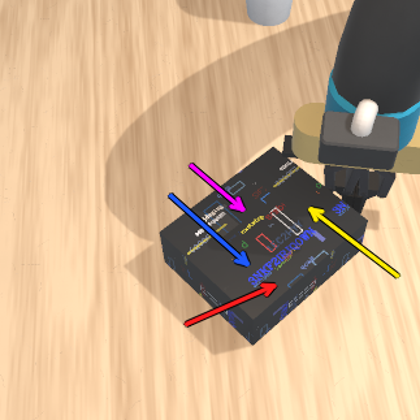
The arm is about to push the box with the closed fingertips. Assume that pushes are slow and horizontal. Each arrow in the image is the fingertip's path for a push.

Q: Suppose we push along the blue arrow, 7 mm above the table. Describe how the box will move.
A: It slides, and turns counterclockwise by about 20° (seen from above).
